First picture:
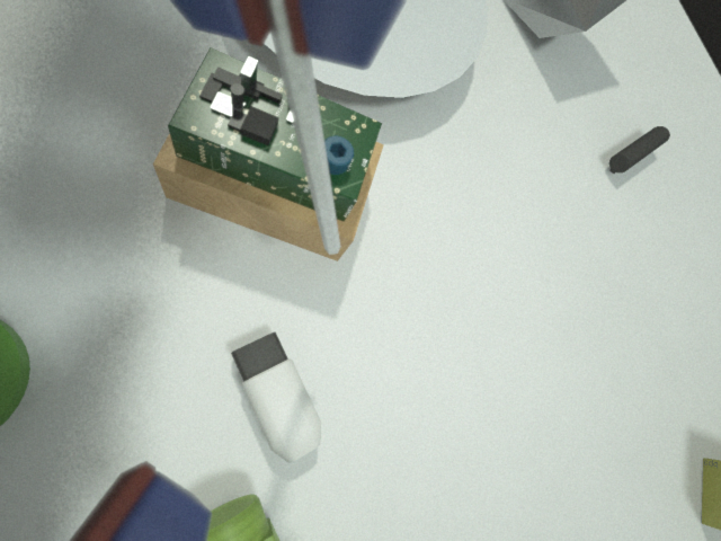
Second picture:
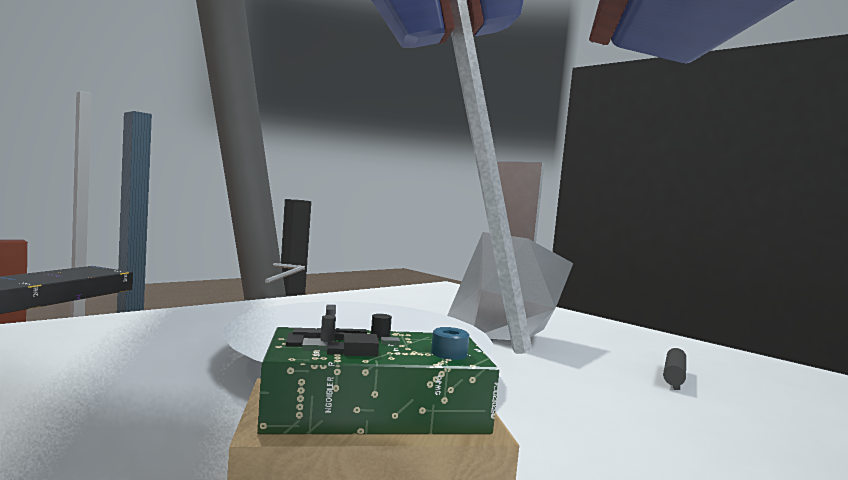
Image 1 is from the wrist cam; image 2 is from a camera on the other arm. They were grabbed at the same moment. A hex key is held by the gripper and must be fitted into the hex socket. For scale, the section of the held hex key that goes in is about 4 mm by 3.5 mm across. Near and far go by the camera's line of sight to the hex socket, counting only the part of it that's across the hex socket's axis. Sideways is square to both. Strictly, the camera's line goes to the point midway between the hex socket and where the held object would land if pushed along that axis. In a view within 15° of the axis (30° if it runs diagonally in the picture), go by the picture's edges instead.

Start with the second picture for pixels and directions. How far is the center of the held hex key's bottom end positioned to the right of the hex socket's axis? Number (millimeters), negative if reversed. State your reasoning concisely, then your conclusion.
Tip at (522, 350), hex socket at (451, 331)
Gap along the axis ≈ 5.1 mm
Pushed straight in, it lands at (519, 375)
Its miss has a component of 71.5 px to the right
Scale that way ≈ 4.41 px/mm
Offset = 71.5 / 4.41 = 16.2 mm
=> 16.2
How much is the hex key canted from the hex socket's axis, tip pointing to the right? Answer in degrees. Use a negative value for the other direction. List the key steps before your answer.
Tip at (522, 350)
50 mm back along its center line: (474, 98)
If it were straight, that would be at (549, 95)
The difference has a component of 75.4 px to the left
At about 5.37 px/mm, that's 75.4 / 5.37 = 14.0 mm
Its top leans asin(14.0 / 50) = 16° that way, so its tip points to the right
=> 16
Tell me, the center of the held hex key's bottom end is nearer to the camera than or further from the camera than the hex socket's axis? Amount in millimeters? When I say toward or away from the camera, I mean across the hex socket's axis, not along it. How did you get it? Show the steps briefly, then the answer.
The second picture: tip at (522, 350), hex socket at (451, 331)
The first picture: tip at (332, 248), hex socket at (338, 149)
Let g be the gap along the axis, d the offset away from the second picture's camera, and s the offset to the right in the second picture
s ≈ 16.2 mm
In the second picture it looks -2.3 mm out along the axis: 0.97 g + 0.26 d - 0.02 s = -2.3
In the first picture it looks -22.5 mm out along the axis: 0.55 g + 0.8 d - 0.23 s = -22.5
Solving: g = 5.2 mm, d = -27.1 mm
=> Nearer, 27.1 mm
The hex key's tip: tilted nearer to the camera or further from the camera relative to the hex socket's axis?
Further
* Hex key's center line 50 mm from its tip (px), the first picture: (304, 106)
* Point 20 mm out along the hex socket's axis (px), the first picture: (356, 106)
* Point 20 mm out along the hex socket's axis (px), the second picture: (458, 254)
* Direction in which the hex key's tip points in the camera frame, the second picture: [0.21, 0.97, 0.14]
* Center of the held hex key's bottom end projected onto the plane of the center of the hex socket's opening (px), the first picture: (328, 254)
